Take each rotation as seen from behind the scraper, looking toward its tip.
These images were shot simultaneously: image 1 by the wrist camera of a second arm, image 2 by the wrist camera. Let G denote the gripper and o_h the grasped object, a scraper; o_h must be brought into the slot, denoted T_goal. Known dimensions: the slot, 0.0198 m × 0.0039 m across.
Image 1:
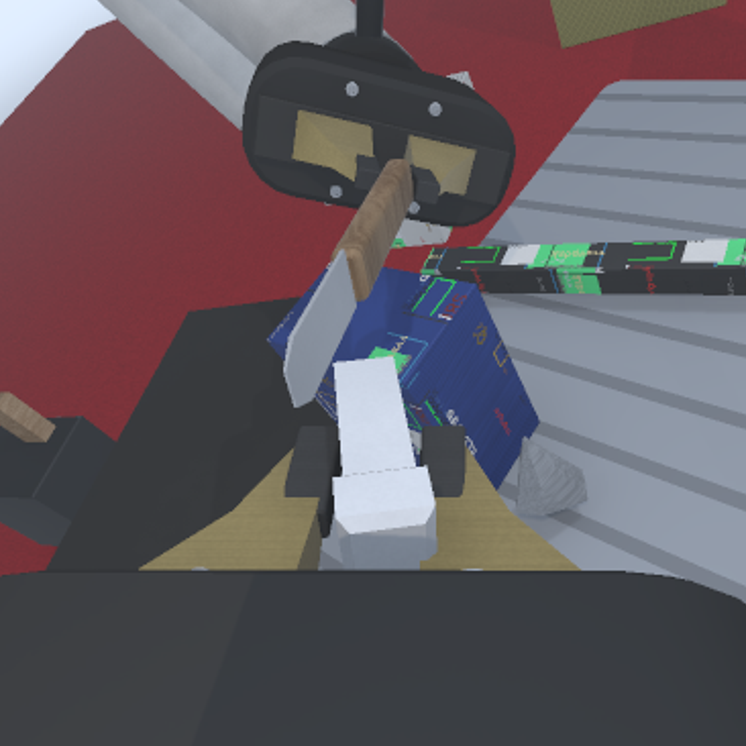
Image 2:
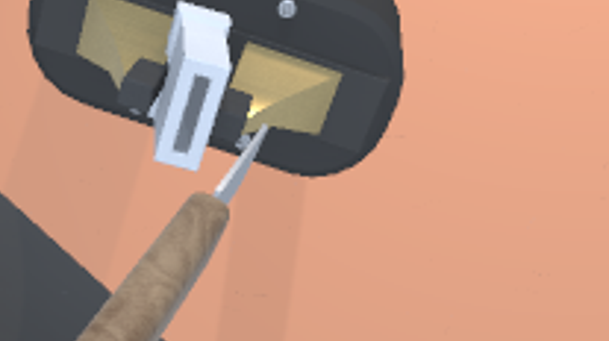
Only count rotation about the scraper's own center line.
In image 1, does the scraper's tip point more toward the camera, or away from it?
toward

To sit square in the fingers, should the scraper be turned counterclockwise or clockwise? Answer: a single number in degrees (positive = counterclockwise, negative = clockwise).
22
